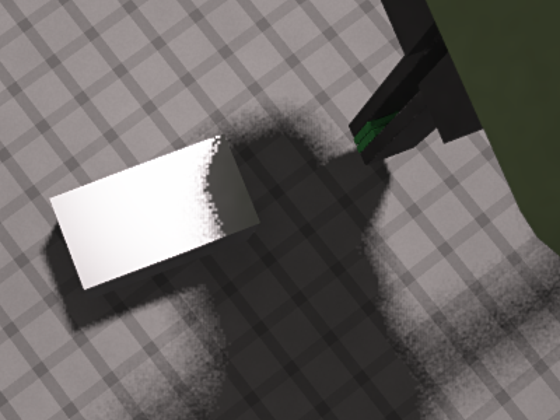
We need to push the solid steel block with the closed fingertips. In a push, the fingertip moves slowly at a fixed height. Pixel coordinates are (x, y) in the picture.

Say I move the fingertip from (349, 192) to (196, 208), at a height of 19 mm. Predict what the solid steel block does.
It slides along with almost no turn.
